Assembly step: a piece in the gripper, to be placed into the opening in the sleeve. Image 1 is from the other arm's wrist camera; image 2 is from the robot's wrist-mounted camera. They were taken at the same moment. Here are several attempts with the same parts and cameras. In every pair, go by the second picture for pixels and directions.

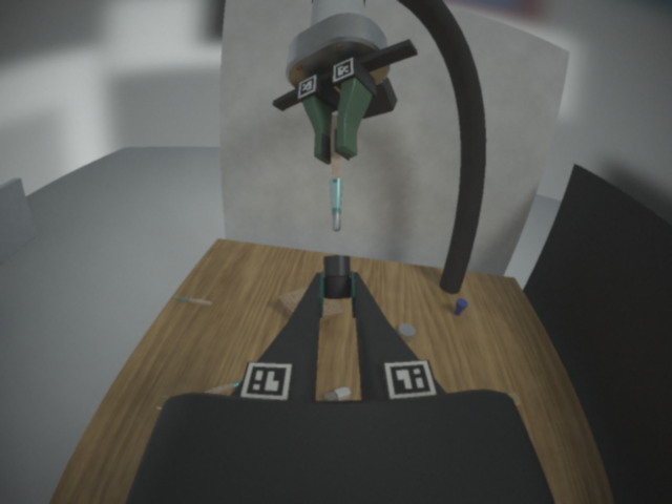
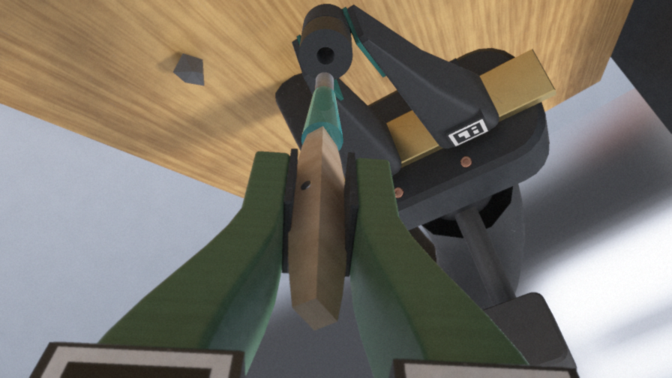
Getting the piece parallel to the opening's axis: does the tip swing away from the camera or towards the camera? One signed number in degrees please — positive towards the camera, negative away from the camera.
0
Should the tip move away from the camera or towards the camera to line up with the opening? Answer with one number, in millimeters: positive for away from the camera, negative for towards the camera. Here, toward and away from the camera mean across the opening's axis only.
-0.1
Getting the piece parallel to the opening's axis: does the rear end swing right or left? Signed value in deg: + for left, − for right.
0
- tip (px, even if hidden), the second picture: (324, 78)
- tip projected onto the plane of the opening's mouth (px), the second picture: (325, 56)

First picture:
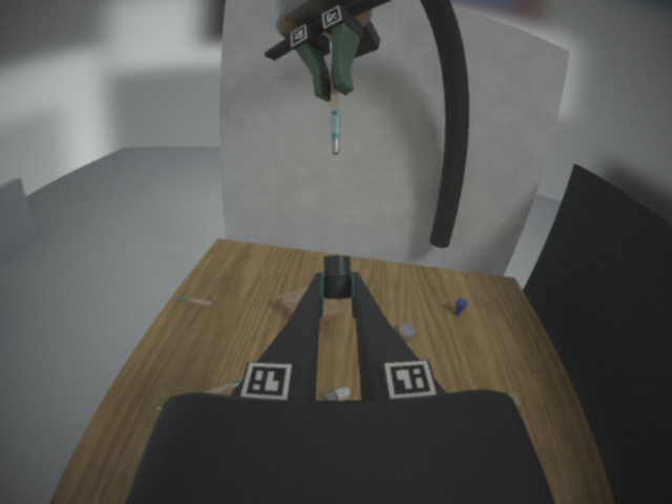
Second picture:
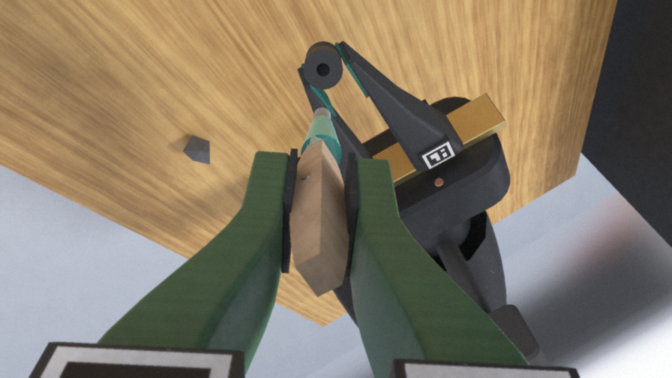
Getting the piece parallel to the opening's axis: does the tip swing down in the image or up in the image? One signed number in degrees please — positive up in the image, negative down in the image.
0
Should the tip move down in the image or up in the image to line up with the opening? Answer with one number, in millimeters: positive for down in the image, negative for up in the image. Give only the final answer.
0.0
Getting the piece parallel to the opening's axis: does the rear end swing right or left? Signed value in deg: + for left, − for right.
0
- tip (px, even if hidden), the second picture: (322, 114)
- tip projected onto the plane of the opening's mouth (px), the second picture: (323, 69)

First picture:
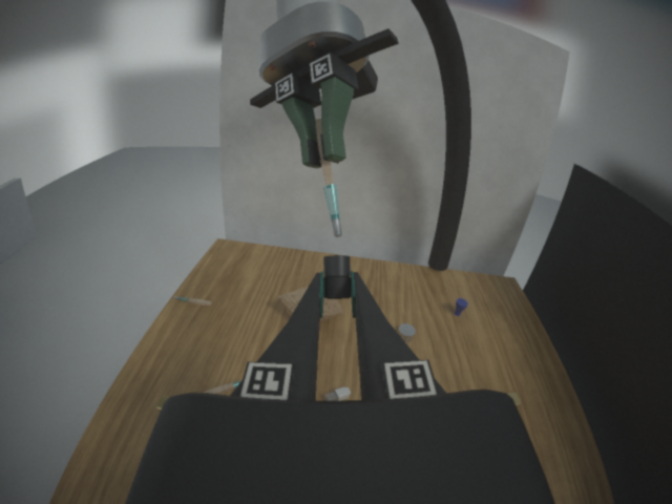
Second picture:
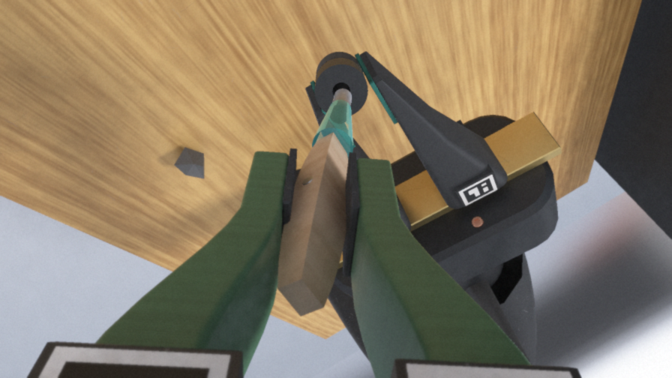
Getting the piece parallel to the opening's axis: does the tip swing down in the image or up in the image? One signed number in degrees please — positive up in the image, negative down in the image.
-7
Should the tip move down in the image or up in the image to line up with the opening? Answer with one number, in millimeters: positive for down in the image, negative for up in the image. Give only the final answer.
1.6
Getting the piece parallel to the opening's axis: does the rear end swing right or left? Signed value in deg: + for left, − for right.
-6
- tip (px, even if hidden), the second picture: (343, 95)
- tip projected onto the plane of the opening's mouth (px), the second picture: (341, 85)

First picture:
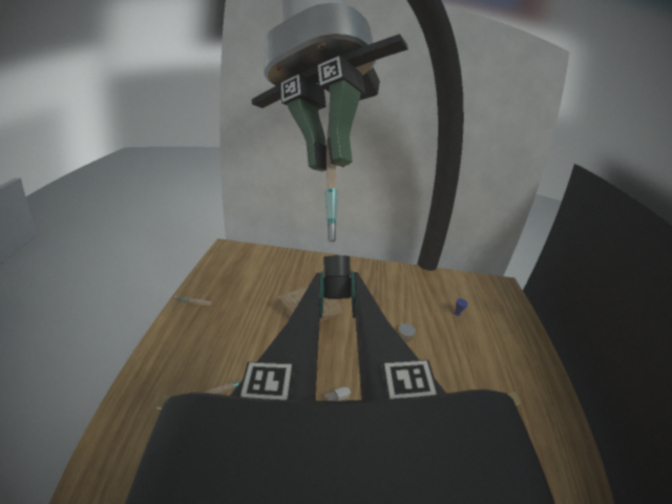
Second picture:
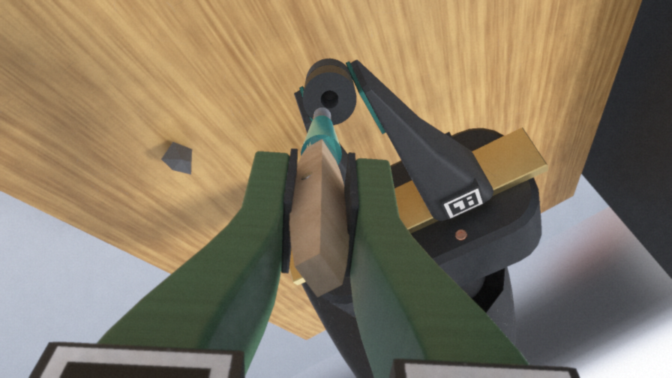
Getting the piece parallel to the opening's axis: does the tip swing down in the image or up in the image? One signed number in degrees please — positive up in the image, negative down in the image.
0
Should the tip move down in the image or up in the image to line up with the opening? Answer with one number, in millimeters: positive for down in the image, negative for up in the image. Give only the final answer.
-2.0
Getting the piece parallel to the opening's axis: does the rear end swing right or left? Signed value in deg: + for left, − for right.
0
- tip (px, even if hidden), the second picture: (322, 114)
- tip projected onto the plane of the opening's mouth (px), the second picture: (322, 106)
